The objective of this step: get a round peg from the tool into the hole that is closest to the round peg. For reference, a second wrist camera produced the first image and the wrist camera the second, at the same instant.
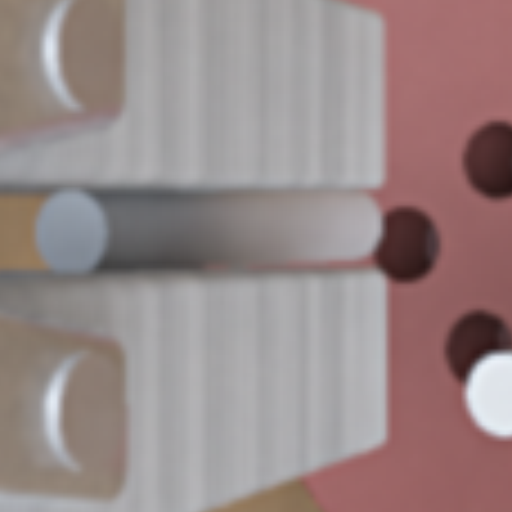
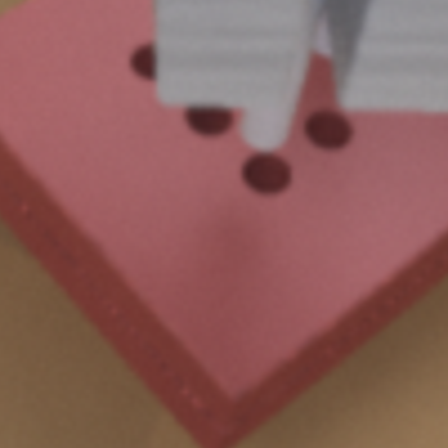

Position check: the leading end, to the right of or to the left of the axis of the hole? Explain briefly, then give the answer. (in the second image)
Leading end at (264, 129), hole at (267, 173)
Gap along the axis ≈ 6.5 mm
Pushed straight in, it lands at (253, 172)
Its miss has a component of 13.5 px to the left
Scale that way ≈ 11.28 px/mm
Offset = 13.5 / 11.28 = 1.2 mm
Final answer: Left
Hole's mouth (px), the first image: (405, 244)
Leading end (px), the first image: (350, 224)
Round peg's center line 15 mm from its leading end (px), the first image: (202, 228)
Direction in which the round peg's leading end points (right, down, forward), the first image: [0.38, 0.01, 0.93]
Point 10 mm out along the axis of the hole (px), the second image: (284, 106)
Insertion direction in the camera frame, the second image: [-0.01, 0.60, 0.80]
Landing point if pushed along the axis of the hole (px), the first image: (406, 224)
